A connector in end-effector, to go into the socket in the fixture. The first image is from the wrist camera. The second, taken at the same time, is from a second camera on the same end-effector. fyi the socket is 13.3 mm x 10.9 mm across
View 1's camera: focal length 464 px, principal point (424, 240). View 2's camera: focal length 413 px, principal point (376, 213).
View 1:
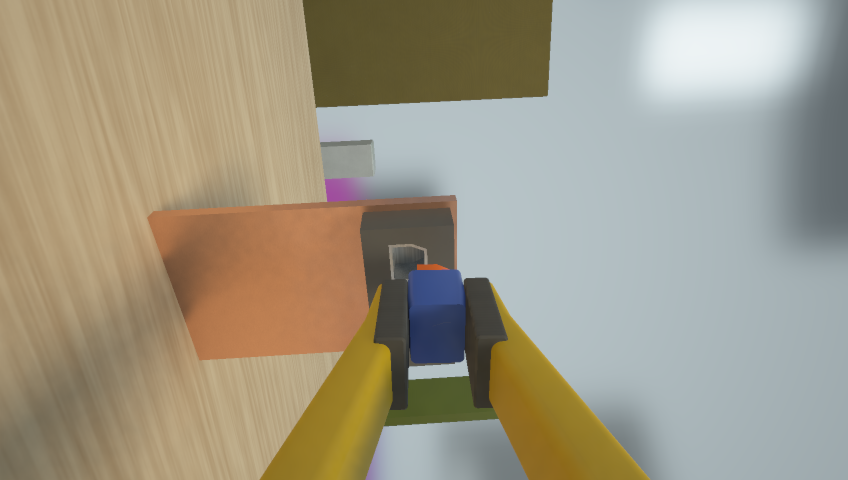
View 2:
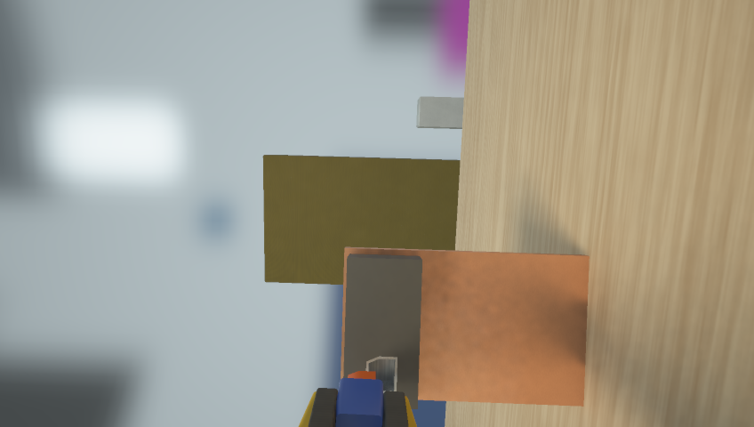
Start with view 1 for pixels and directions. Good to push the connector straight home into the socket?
No. Tilt the connector's tail end 8° away from the viewer, pivoting on its tip. Move the connector 8 mm to the left. Then slide it straight in.
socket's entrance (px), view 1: (408, 263)
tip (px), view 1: (433, 281)
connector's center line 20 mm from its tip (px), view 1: (436, 313)
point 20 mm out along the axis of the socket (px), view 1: (410, 297)
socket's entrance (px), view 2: (381, 374)
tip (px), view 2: (361, 386)
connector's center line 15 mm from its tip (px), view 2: (359, 410)
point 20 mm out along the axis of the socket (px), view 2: (381, 396)
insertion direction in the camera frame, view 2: [0.02, -0.01, 1.00]
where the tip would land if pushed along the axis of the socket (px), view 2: (362, 373)
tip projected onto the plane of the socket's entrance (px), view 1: (431, 262)
